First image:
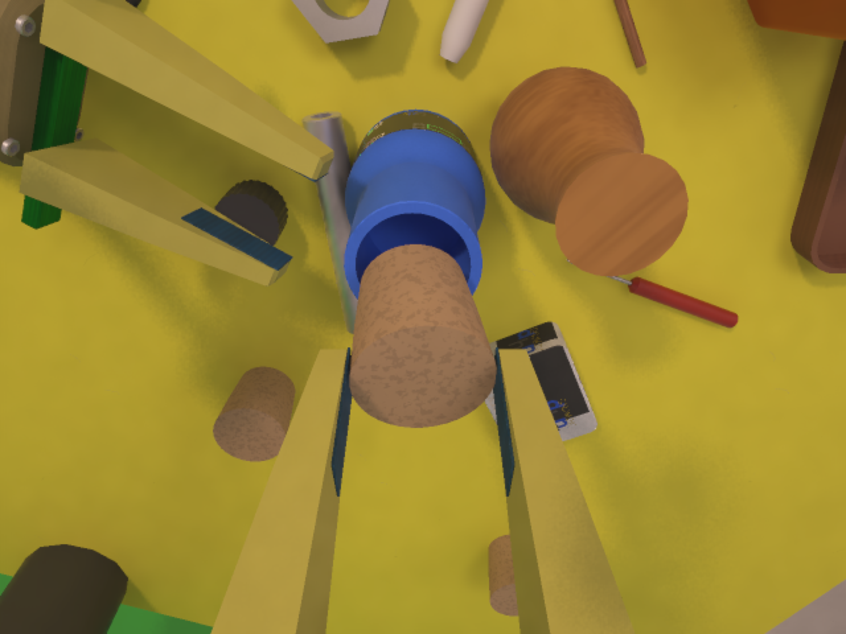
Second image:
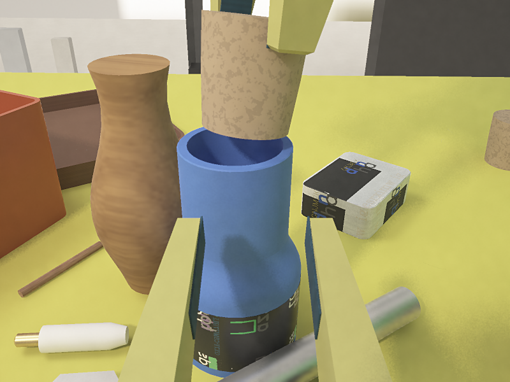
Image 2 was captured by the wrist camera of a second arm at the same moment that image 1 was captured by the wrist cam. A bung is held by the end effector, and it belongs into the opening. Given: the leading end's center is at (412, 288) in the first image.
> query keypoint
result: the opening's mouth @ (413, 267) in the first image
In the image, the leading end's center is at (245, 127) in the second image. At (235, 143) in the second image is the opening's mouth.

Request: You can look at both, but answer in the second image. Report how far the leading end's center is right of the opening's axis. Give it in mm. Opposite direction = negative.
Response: 3
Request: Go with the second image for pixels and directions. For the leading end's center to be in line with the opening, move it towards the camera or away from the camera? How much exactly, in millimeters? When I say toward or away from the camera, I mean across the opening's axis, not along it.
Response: Towards, 2 mm
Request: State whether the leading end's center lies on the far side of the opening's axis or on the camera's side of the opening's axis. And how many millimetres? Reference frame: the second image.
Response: Far side, 2 mm
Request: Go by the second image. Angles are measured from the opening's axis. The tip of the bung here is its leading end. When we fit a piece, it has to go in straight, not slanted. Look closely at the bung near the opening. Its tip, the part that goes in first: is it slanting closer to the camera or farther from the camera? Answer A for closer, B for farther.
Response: A
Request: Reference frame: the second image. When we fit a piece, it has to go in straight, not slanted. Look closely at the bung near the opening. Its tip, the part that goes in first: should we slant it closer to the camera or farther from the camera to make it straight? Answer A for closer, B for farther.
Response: B
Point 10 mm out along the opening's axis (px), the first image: (412, 284)
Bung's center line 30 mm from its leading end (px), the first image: (421, 364)
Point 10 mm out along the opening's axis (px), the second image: (235, 116)
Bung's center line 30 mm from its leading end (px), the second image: (255, 35)
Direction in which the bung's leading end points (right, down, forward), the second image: [-0.11, 0.92, 0.37]
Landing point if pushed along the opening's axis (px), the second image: (245, 142)
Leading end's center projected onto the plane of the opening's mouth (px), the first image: (413, 279)
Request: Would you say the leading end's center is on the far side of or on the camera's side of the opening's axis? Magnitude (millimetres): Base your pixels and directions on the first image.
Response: Far side, 4 mm
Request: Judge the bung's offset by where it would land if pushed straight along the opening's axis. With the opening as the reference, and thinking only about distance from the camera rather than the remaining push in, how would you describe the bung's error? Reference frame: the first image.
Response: Further from the camera than the target
